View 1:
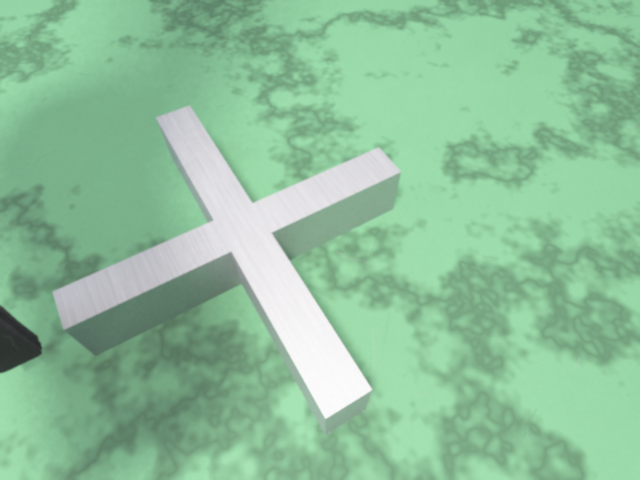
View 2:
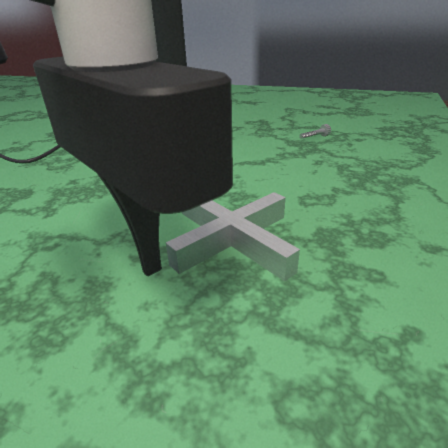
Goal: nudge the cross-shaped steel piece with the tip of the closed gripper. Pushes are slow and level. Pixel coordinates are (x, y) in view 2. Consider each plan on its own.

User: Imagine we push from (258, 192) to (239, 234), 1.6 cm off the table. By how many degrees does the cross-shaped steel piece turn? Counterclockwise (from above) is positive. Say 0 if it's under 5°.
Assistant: -15

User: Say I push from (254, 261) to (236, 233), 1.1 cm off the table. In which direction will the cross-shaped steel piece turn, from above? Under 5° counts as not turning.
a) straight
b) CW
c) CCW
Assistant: c

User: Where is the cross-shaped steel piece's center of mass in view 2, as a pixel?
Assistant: (231, 228)

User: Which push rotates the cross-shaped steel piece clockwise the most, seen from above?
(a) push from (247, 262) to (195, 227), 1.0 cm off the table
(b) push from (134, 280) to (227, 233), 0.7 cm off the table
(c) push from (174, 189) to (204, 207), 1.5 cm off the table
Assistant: (a)

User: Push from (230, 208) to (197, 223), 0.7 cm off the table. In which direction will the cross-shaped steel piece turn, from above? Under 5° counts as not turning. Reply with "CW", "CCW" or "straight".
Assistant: CCW

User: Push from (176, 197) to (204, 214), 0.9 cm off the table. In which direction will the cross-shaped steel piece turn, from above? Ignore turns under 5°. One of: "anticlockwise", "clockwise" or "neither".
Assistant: neither

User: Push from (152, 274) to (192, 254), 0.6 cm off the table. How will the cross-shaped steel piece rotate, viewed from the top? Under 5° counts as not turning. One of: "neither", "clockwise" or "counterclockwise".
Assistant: neither

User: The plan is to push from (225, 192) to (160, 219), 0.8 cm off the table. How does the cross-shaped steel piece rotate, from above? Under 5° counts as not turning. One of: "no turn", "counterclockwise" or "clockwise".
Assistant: counterclockwise

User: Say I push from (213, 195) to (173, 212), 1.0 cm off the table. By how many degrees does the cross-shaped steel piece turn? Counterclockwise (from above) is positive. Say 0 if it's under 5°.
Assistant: 22

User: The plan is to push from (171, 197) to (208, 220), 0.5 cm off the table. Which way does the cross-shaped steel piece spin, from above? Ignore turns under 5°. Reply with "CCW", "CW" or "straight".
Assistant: straight
